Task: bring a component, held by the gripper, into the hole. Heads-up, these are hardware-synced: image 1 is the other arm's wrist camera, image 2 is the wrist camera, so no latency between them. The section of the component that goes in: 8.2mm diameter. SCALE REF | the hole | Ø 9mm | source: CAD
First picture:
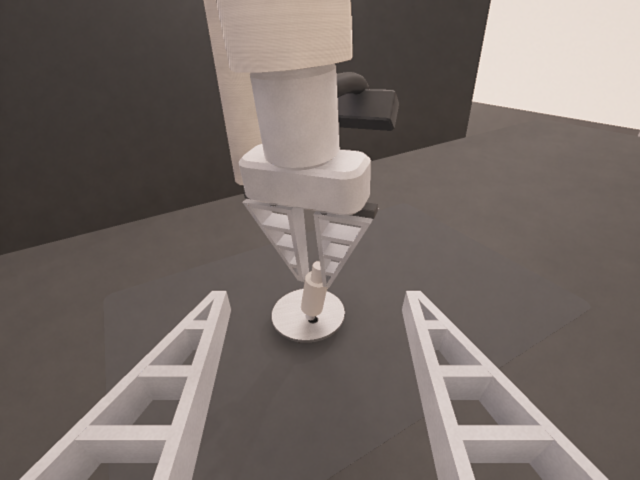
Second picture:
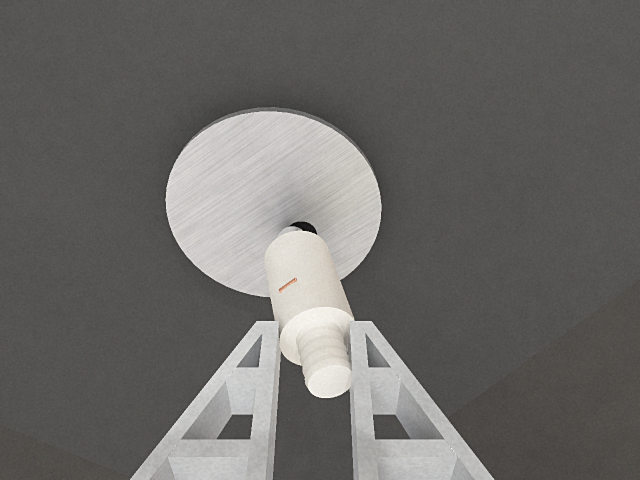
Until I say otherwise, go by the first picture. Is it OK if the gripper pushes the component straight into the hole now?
No. Swing the component's rear end 10° to the left and 5° away from the viewer, pivoting on its leading end. Shift the component 2.4 mm to the right and 1.5 mm toward the viewer. Then slide it straight in.
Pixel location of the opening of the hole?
(313, 319)
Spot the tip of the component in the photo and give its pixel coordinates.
(310, 316)
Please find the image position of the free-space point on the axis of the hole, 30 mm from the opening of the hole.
(311, 291)
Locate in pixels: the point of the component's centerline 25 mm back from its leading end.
(314, 294)
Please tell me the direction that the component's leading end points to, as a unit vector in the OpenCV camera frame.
[-0.14, 0.80, 0.58]
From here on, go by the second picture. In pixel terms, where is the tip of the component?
(291, 237)
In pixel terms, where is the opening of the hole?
(301, 234)
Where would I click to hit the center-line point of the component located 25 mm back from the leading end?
(306, 291)
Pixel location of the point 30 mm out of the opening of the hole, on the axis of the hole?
(297, 301)
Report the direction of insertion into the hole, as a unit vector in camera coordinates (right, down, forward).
[0.00, -0.55, 0.83]
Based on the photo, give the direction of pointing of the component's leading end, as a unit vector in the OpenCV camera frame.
[-0.19, -0.54, 0.82]
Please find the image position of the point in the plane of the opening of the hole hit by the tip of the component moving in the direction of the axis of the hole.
(291, 233)
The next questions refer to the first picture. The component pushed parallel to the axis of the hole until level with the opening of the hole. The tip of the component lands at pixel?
(310, 318)
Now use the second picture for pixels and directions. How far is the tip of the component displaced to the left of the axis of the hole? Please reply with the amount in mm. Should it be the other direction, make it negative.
2.9
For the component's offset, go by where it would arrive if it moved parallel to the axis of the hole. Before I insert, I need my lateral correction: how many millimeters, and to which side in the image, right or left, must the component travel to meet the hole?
2.9 mm, right
